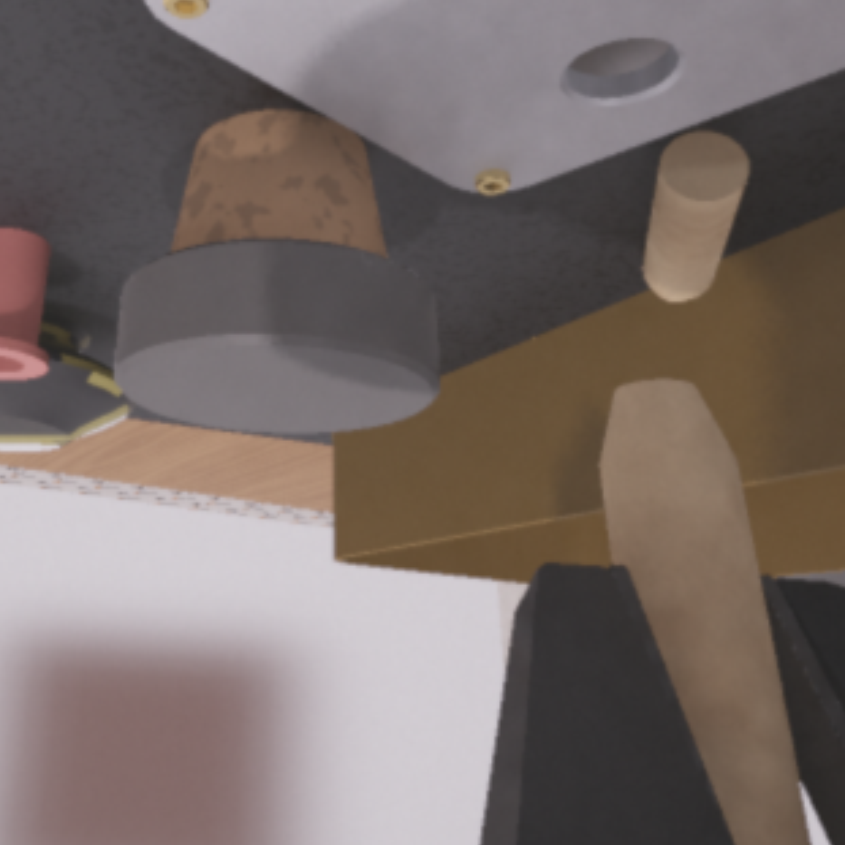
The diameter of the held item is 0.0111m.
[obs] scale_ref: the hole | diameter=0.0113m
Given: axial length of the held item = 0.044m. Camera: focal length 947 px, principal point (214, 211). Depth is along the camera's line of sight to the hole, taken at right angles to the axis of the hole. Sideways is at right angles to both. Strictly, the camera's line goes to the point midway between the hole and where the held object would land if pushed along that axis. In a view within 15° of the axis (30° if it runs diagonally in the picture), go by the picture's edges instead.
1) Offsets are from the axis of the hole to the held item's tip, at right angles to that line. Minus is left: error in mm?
-1.8 mm

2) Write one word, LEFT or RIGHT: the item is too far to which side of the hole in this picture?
LEFT
